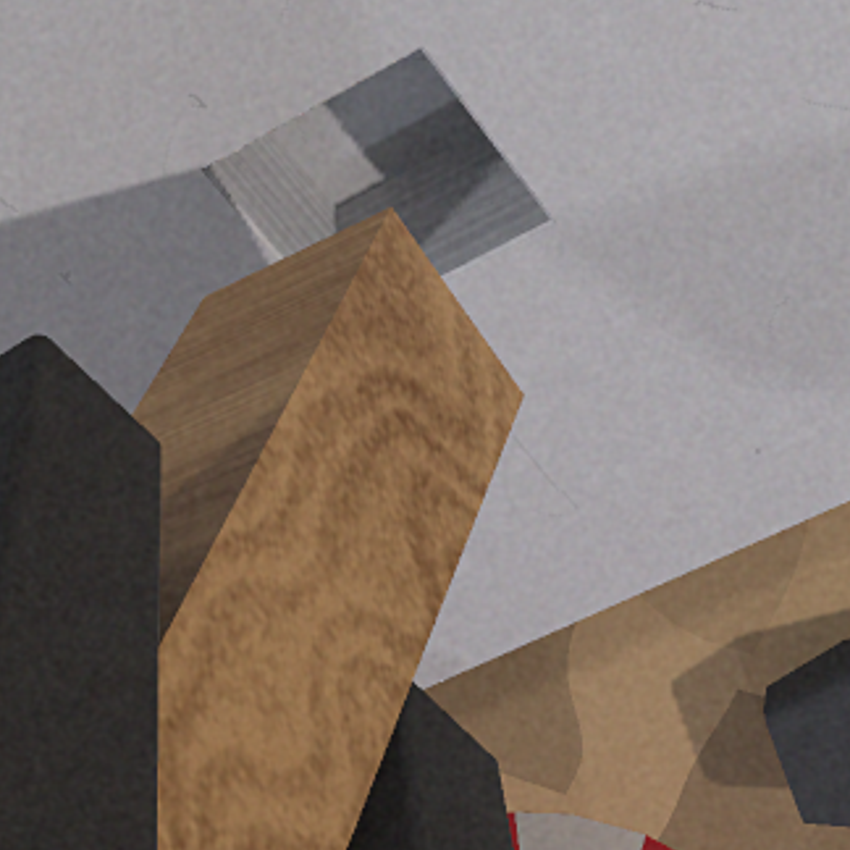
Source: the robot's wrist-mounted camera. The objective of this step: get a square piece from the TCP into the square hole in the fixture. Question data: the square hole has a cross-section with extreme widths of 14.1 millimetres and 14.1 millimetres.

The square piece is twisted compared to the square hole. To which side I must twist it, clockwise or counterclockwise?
Clockwise
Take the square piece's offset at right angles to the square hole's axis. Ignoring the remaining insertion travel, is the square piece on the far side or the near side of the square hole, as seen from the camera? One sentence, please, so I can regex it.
It is on the far side.
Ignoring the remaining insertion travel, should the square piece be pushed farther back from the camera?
No.
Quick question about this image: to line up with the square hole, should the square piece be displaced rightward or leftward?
It should be displaced rightward.
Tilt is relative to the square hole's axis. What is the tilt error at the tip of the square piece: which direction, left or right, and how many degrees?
Right, 17°
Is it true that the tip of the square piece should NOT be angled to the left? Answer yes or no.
no
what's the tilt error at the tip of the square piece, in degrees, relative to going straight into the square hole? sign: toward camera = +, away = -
-7°
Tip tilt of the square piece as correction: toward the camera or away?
As correction, the tip should be tilted 7° toward the camera.
